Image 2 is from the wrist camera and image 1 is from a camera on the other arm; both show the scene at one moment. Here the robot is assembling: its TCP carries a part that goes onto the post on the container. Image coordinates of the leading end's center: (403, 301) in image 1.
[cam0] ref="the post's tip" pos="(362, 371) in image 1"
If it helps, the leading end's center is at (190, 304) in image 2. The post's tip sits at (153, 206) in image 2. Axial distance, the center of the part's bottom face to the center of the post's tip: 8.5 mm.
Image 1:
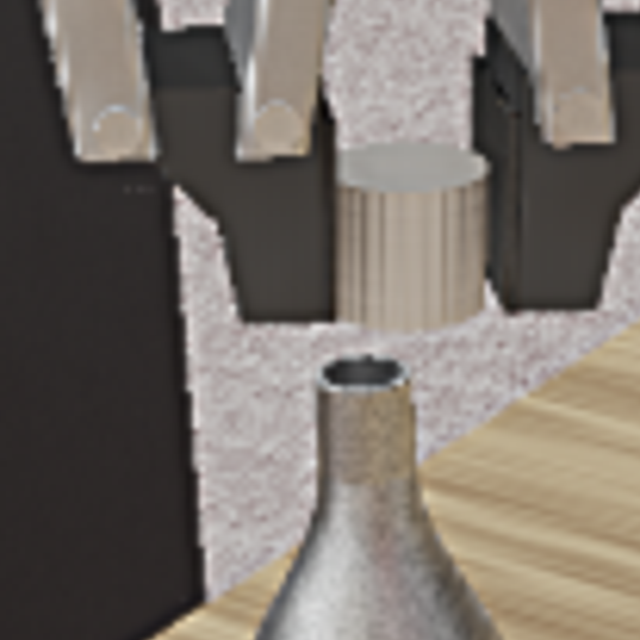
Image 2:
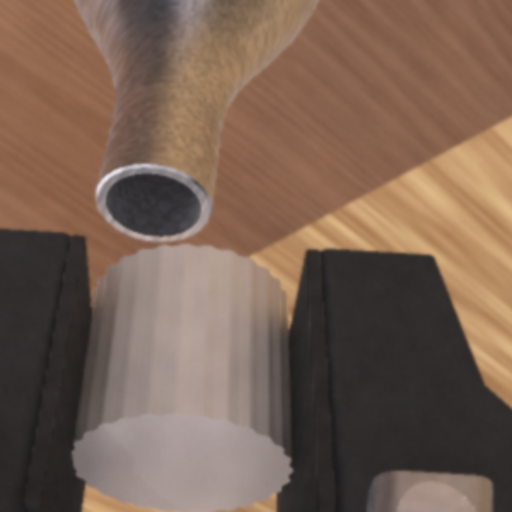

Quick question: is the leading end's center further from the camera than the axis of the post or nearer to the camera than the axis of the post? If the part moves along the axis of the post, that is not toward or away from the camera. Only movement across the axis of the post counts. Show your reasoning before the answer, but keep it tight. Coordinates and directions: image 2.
Image 2: leading end at (190, 304), post at (153, 206)
Image 1: leading end at (403, 301), post at (362, 371)
Let g be the gap along the axis, d the offset away from image 2's camera, and s the offset to the right in image 2
s ≈ 4.5 mm
In image 2 it looks 7.8 mm out along the axis: 0.76 g + 0.64 d - 0.02 s = 7.8
In image 1 it looks 7.0 mm out along the axis: 0.92 g - 0.4 d + 0.01 s = 7.0
Solving: g = 8.5 mm, d = 2.2 mm
Final answer: further
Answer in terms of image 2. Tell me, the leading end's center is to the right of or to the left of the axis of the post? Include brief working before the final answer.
Leading end at (190, 304), post at (153, 206)
Gap along the axis ≈ 8.5 mm
Pushed straight on, it lands at (199, 227)
Its miss has a component of 49.2 px to the right
Scale that way ≈ 10.92 px/mm
Offset = 49.2 / 10.92 = 4.5 mm
Final answer: right
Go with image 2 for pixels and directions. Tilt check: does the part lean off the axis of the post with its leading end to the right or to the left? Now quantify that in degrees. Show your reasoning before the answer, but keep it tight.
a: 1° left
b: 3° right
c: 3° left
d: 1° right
Leading end at (190, 304)
10 mm back along its center line: (184, 410)
If it were straight, that would be at (178, 409)
The difference has a component of 6.3 px to the right
At about 12.74 px/mm, that's 6.3 / 12.74 = 0.5 mm
Its tail end leans asin(0.5 / 10) = 3° that way, so its leading end points to the left
Final answer: c
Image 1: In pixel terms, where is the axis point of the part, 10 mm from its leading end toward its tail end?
(405, 210)
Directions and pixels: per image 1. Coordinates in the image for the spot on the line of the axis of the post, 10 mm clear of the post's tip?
(358, 283)
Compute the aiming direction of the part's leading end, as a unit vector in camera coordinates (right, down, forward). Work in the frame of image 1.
[0.03, 0.91, 0.42]
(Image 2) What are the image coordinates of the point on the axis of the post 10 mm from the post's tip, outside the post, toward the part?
(137, 297)
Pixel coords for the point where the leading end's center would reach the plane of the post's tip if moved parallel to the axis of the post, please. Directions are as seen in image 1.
(406, 377)
